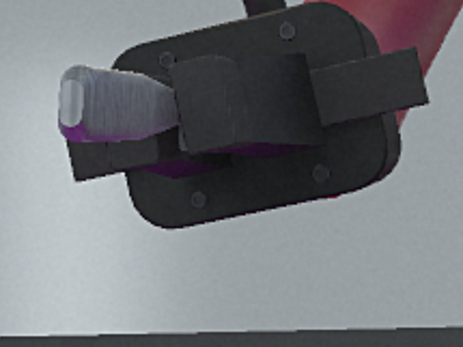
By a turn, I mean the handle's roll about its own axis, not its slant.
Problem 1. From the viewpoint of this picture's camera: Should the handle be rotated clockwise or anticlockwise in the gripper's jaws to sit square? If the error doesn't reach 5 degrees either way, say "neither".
anticlockwise

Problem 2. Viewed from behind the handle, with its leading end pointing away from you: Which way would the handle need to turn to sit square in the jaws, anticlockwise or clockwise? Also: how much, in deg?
16 degrees clockwise

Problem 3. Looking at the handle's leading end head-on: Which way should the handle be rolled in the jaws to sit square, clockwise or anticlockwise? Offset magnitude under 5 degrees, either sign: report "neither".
anticlockwise

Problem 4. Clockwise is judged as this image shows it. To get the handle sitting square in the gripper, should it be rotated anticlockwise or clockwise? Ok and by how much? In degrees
16 degrees anticlockwise
